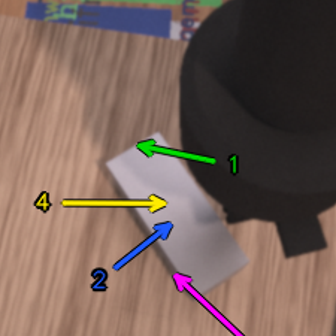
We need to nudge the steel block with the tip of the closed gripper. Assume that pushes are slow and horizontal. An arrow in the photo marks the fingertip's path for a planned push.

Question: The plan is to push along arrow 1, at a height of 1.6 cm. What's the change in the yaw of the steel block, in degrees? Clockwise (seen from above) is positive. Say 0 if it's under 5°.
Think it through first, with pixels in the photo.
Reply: The push goes from (213, 161) to (139, 145).
In the photo, it goes mostly left.
The center of mass is at (176, 218).
The push's line passes above the center of mass.
Pushing left, above the center of mass, turns it counterclockwise.
Answer: -17
